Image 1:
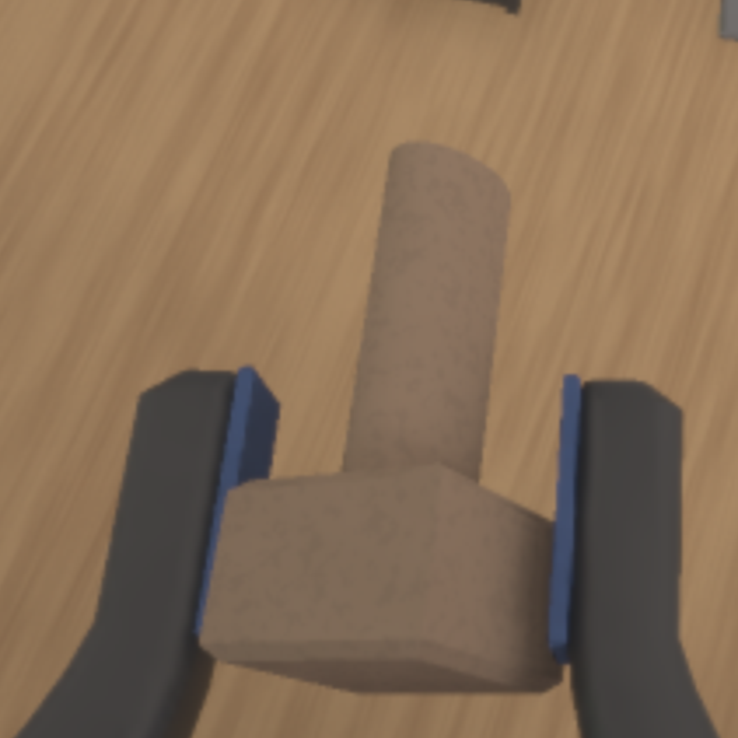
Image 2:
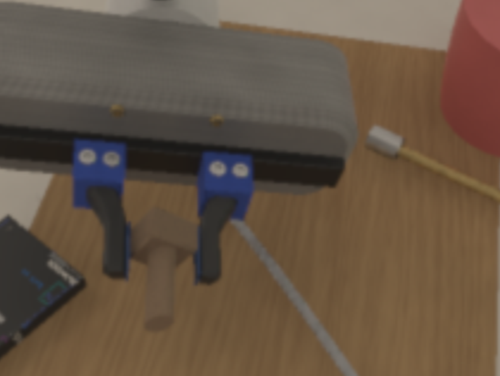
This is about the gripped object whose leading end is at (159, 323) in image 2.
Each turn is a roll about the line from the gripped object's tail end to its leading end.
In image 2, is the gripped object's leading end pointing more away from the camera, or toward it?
toward

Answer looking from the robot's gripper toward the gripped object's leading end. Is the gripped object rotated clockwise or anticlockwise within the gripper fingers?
anticlockwise

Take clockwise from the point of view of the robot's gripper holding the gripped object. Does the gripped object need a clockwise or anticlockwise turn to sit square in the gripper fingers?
clockwise

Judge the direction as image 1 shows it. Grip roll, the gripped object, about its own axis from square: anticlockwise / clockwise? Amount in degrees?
anticlockwise, 25°

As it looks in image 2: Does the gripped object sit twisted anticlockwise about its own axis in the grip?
no
